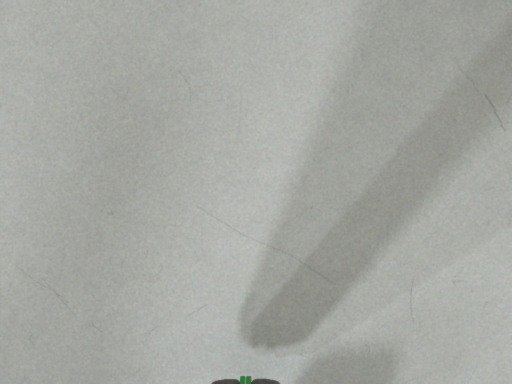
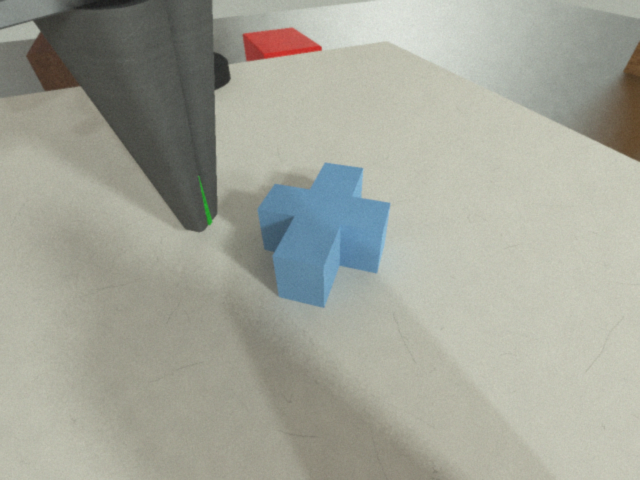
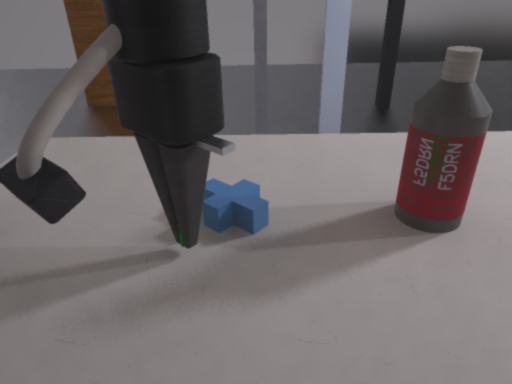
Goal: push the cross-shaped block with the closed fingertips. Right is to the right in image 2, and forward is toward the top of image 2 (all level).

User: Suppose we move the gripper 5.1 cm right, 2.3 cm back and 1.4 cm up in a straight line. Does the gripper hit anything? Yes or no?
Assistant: Yes
